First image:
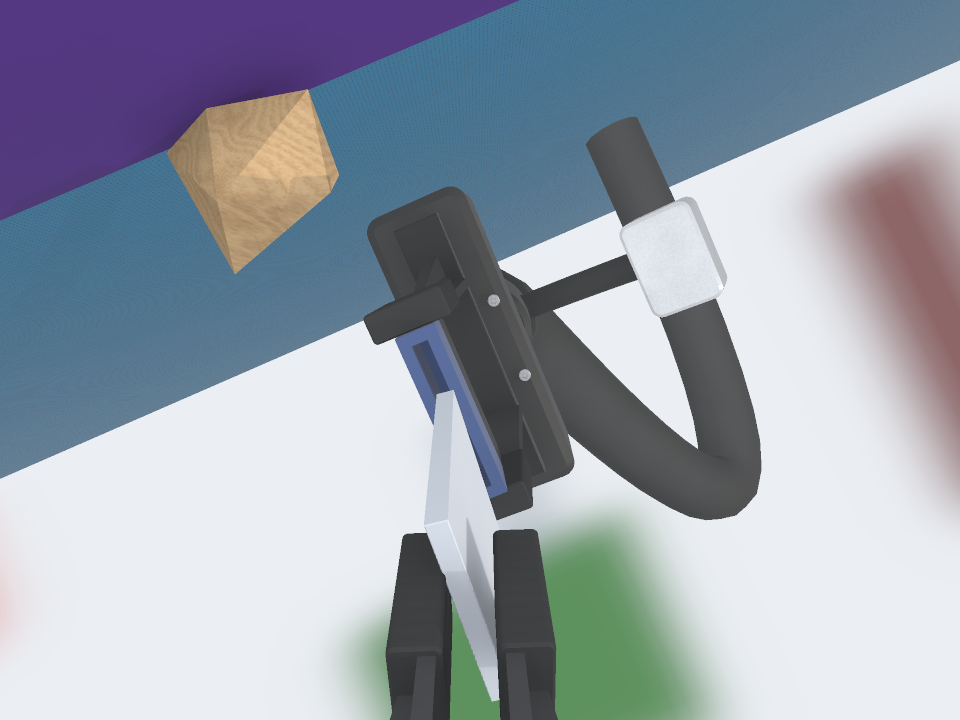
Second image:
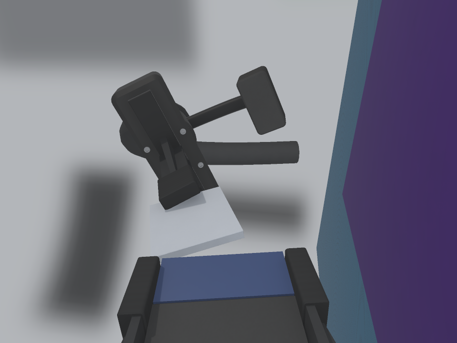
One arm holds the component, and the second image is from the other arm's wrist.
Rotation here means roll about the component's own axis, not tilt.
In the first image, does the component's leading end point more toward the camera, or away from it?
Away
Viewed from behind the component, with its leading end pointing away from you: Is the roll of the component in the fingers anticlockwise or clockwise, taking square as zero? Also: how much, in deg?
13.9° anticlockwise
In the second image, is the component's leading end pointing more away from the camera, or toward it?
Toward
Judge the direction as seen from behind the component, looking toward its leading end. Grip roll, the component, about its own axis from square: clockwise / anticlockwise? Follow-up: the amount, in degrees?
13.9° anticlockwise
